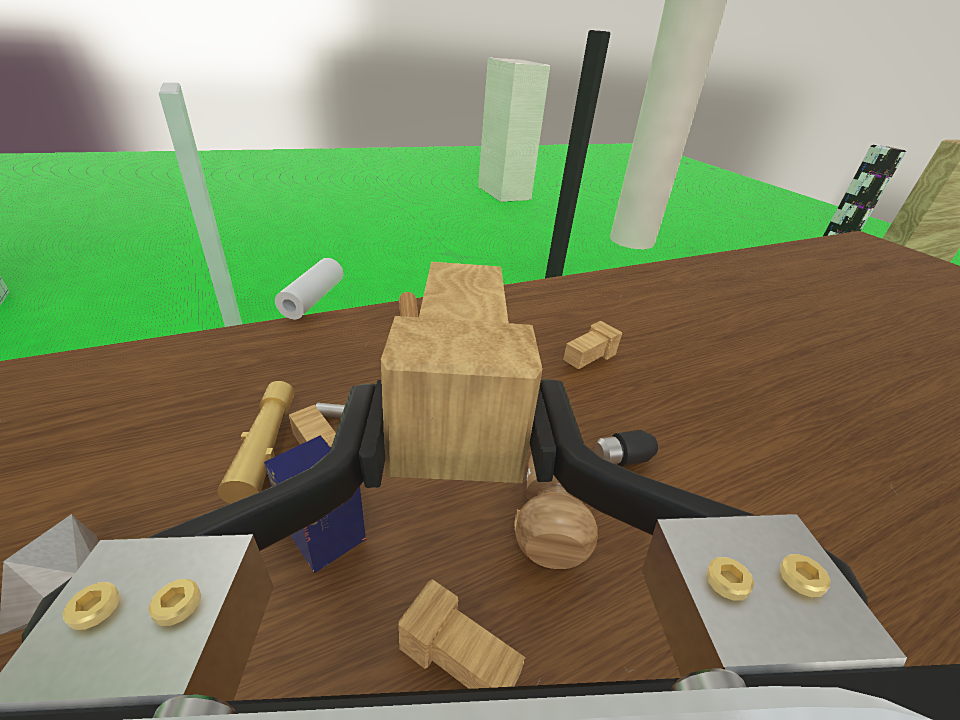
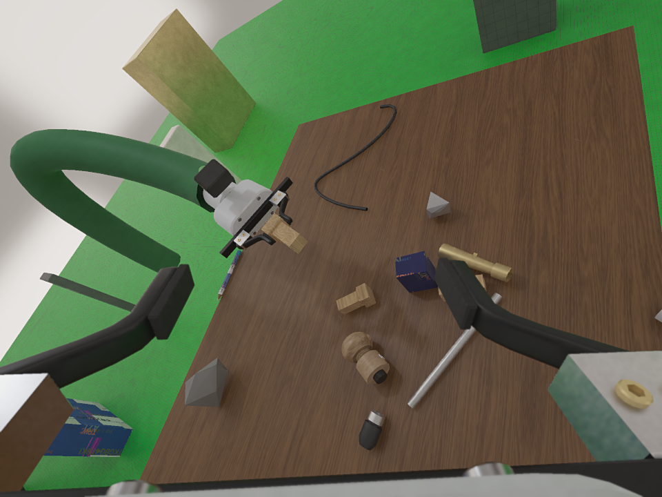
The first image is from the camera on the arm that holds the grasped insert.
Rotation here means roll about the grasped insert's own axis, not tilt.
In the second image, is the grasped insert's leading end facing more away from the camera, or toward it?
toward
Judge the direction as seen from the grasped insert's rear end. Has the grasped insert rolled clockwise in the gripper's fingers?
yes
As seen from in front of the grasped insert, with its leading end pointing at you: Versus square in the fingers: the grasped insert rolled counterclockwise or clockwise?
counterclockwise
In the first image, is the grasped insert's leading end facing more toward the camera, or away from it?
away
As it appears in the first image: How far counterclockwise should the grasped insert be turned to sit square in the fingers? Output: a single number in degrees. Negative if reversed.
+4.4
